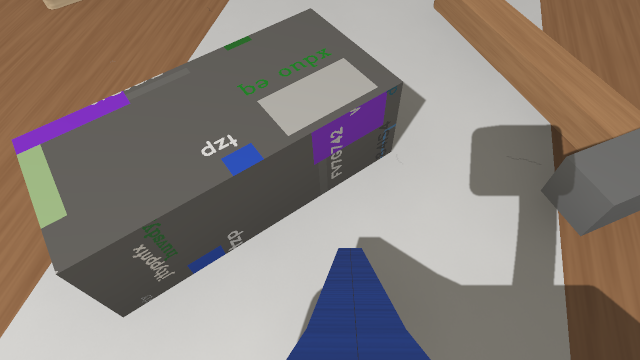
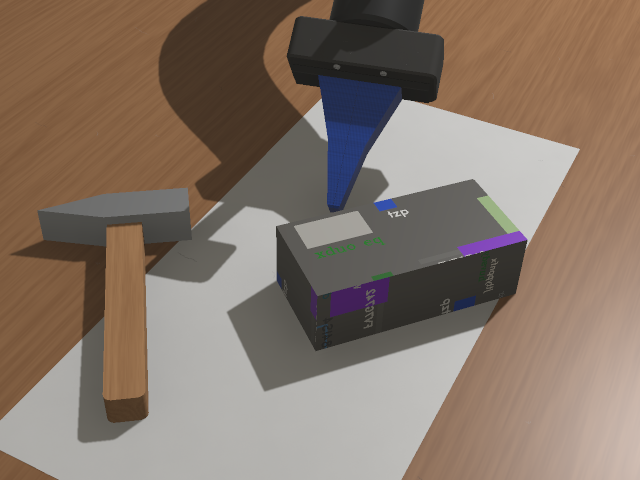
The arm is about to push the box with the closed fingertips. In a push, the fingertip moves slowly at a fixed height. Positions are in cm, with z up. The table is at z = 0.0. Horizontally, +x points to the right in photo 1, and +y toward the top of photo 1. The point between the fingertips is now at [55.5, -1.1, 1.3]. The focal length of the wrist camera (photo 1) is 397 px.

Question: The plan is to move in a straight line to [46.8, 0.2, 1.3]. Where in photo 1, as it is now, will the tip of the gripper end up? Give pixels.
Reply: [142, 237]

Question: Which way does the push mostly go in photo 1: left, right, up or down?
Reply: left

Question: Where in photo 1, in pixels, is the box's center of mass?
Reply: [226, 146]

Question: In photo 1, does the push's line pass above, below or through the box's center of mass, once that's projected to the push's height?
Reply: Below it

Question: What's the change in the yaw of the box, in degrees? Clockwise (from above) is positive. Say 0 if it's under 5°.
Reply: 17

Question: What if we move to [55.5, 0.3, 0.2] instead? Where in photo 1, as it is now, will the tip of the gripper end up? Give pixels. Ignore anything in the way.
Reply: [347, 243]

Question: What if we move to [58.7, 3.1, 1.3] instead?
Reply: [416, 176]
